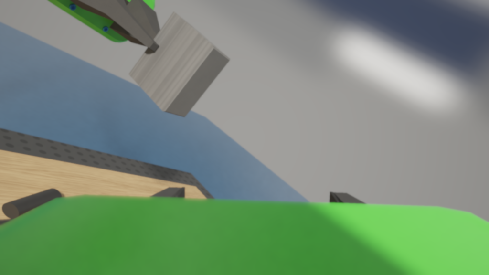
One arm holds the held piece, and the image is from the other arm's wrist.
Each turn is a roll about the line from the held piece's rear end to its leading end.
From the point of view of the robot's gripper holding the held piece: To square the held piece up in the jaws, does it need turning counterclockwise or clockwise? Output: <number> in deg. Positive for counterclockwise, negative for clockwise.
5.2
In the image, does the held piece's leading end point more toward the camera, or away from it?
toward
